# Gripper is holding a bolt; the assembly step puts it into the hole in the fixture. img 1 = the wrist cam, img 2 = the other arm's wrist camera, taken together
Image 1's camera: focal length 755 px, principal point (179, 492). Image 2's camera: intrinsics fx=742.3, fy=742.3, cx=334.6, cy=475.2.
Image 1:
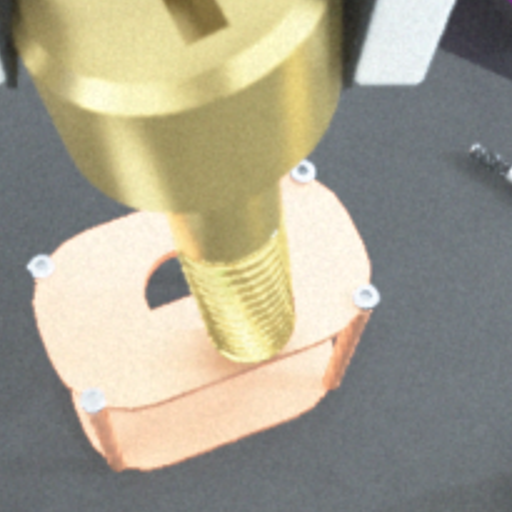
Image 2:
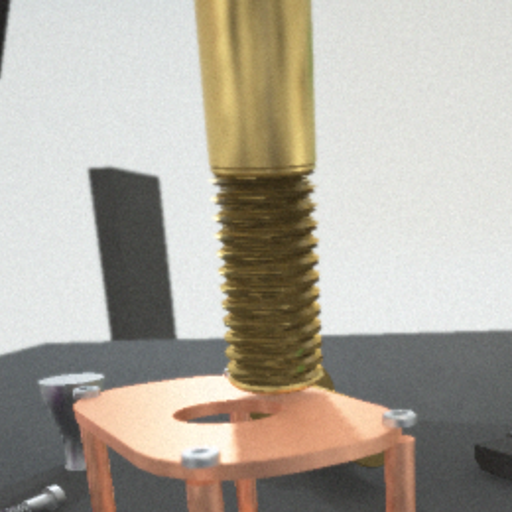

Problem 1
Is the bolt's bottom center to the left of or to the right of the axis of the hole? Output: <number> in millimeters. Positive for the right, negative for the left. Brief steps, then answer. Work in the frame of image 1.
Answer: Bottom at (251, 323), hole at (188, 287)
Gap along the axis ≈ 2.9 mm
Pushed straight in, it lands at (250, 329)
Its miss has a component of 63.3 px to the right
Scale that way ≈ 4.45 px/mm
Offset = 63.3 / 4.45 = 14.2 mm
So: 14.2
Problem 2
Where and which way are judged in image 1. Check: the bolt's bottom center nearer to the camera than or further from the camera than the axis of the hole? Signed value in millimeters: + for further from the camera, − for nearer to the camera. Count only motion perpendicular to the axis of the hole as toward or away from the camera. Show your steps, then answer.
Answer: Image 1: bottom at (251, 323), hole at (188, 287)
Image 2: bottom at (275, 379), hole at (228, 411)
Let g be the gap along the axis, d the offset away from image 1's camera, and s the offset to the right in image 1
s ≈ 14.2 mm
In image 1 it looks -8.2 mm out along the axis: 0.49 g + 0.87 d - 0.07 s = -8.2
In image 2 it looks 5.7 mm out along the axis: 0.98 g + 0.21 s = 5.7
Solving: g = 2.8 mm, d = -9.8 mm
So: -9.8
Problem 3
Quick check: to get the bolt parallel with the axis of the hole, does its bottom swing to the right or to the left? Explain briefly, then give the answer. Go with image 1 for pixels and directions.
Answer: Bottom at (251, 323)
50 mm back along its center line: (217, 176)
If it were straight, that would be at (269, 174)
The difference has a component of 52.6 px to the left
At about 6.44 px/mm, that's 52.6 / 6.44 = 8.2 mm
Its top leans asin(8.2 / 50) = 9° that way, so its bottom points to the right
So: Left
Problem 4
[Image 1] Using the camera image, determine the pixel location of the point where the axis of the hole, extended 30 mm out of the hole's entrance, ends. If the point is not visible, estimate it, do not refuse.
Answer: (185, 207)
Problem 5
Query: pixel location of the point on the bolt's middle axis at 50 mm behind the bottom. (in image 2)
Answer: (259, 106)
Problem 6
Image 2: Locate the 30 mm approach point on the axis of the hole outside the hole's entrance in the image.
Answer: (213, 242)
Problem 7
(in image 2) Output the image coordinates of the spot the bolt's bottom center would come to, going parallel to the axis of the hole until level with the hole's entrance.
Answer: (276, 392)
